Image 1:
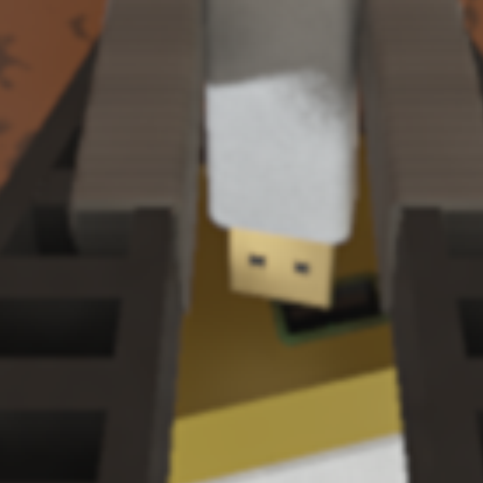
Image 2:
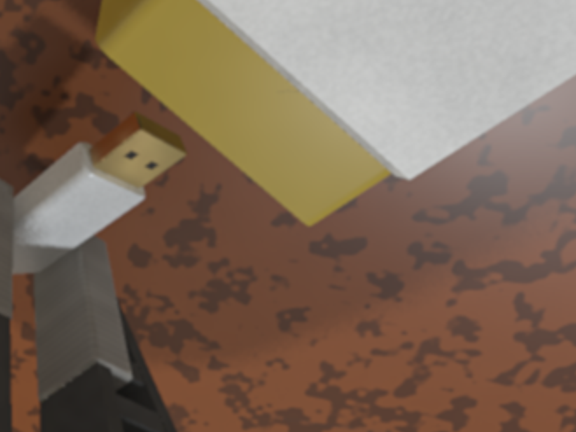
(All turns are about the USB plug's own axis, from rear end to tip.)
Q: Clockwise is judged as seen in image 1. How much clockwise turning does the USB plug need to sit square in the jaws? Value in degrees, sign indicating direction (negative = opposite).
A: -11
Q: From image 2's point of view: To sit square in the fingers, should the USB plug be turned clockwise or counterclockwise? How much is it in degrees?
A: clockwise, 11°
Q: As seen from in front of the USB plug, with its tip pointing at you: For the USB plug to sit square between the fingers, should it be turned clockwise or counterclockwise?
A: clockwise
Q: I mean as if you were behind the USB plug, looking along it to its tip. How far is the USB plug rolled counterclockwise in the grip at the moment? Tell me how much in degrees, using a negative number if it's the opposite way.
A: -11
